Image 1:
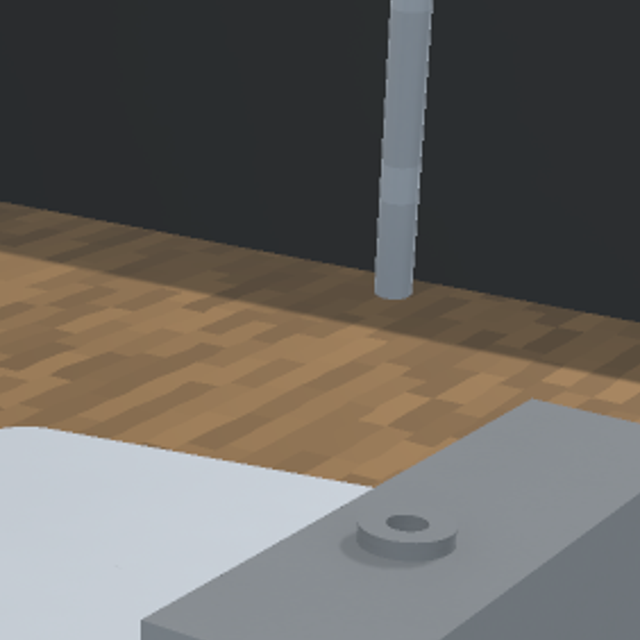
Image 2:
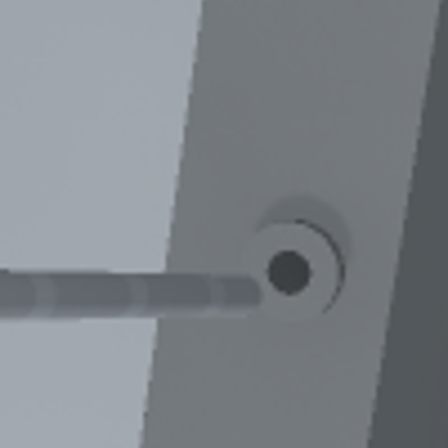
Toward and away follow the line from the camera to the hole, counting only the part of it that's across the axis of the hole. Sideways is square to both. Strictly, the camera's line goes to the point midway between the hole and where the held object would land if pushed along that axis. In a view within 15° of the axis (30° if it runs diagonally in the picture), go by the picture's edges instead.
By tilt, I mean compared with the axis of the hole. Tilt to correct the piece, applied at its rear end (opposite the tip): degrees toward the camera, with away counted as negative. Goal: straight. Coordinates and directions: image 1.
-9°
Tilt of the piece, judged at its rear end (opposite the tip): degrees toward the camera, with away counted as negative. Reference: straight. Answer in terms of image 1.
9°
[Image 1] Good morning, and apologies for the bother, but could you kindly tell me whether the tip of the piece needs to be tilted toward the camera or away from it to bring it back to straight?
Toward
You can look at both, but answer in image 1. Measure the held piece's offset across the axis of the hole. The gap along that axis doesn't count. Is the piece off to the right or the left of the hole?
It's off to the left.
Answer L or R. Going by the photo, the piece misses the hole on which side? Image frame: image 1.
L
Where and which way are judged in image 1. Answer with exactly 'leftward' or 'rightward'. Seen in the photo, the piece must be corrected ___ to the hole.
rightward
